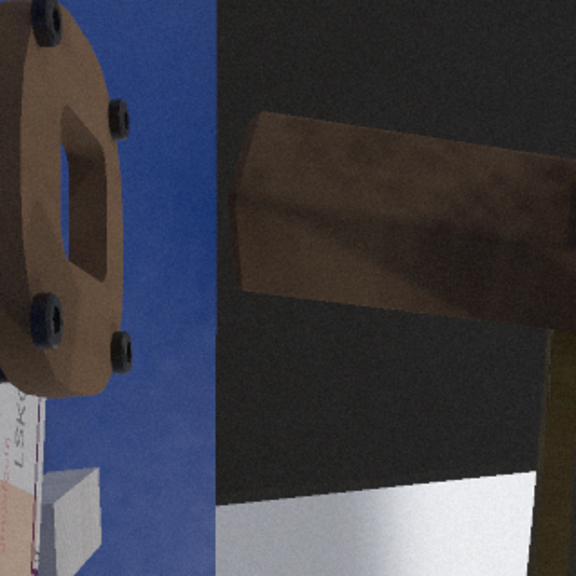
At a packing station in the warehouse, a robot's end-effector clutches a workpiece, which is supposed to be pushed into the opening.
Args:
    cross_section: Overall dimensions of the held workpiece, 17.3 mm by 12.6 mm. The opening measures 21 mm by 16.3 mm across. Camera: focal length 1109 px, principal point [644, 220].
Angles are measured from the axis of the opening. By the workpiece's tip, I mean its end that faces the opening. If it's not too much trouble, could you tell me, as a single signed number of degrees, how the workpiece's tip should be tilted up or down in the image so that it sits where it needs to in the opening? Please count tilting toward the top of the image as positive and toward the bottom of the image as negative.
-11°

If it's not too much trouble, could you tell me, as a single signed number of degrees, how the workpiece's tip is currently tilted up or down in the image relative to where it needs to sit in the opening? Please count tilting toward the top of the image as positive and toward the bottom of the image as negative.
+11°

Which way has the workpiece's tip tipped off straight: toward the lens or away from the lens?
Away from the lens, by 5°.

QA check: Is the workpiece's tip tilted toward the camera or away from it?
The tip is tilted 5° away from the camera.

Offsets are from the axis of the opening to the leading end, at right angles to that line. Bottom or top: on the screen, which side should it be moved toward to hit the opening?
top

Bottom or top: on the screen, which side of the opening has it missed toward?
bottom

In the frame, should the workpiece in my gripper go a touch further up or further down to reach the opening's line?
up

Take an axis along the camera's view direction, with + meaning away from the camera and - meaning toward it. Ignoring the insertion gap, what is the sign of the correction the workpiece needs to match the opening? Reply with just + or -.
+
